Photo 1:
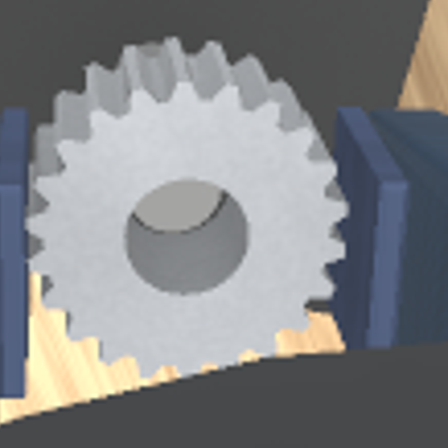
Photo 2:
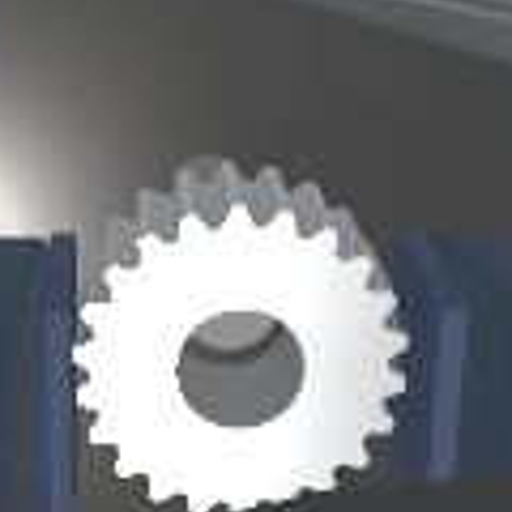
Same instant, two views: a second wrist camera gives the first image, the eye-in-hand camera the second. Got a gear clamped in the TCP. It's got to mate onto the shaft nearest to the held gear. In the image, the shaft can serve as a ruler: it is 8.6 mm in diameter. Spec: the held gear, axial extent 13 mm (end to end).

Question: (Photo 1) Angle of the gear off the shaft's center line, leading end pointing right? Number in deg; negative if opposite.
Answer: 0

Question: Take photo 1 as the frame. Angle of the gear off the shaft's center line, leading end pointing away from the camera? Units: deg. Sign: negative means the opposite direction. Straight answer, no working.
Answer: 0

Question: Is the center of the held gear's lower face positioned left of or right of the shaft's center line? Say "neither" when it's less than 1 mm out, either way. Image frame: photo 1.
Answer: neither
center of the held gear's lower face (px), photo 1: (173, 181)
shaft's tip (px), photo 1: (173, 187)
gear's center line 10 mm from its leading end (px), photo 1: (183, 222)
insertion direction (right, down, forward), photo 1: [0.01, -0.39, 0.92]
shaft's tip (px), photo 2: (229, 303)
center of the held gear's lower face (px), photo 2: (229, 311)
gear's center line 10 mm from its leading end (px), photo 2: (237, 353)
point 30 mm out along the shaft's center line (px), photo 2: (259, 449)
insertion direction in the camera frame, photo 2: [0.01, -0.39, 0.92]
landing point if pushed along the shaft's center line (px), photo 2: (229, 310)
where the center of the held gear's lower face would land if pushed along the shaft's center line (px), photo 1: (173, 181)

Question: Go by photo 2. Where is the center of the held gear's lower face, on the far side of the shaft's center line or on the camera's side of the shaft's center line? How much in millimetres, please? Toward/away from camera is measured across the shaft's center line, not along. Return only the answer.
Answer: far side, 0.6 mm

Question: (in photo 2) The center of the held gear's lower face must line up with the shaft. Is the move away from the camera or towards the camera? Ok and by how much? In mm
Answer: towards, 0.6 mm

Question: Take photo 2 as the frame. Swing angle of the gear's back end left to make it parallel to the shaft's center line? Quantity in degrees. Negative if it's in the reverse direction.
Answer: 0
